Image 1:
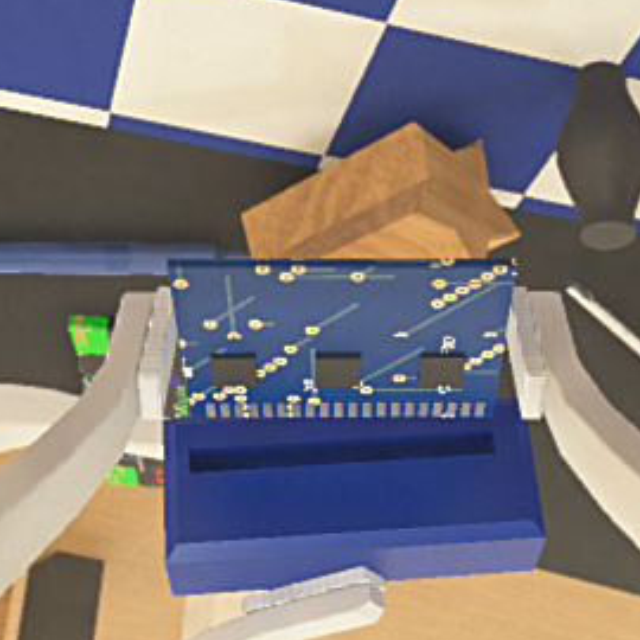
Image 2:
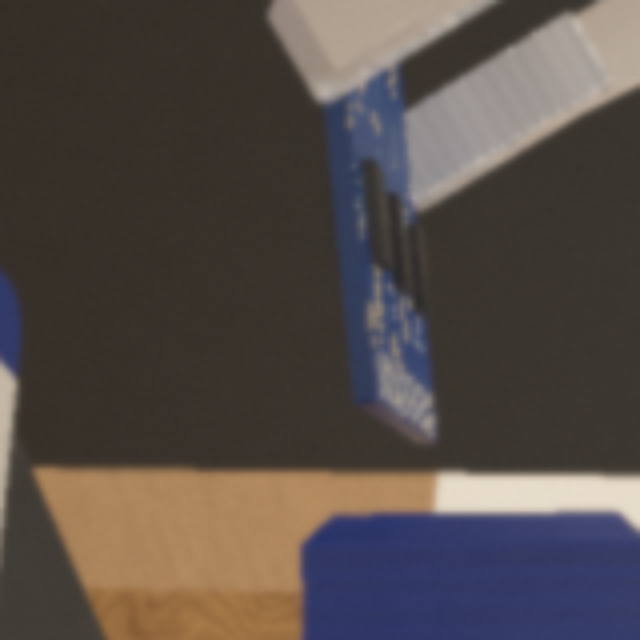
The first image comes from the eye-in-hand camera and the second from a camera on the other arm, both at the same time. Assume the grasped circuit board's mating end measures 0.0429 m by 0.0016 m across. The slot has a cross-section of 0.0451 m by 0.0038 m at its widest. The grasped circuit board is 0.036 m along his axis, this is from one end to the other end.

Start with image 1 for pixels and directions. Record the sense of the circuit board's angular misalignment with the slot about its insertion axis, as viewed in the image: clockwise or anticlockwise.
clockwise

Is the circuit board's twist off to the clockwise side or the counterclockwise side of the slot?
clockwise

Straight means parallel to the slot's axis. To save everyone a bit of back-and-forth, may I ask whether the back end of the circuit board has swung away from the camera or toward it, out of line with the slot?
Away

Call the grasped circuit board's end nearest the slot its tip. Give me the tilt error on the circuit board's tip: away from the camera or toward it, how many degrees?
Toward the camera, 5°

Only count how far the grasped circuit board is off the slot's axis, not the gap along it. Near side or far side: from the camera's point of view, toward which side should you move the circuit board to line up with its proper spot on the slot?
Near side

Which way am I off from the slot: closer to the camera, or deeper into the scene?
Deeper into the scene.
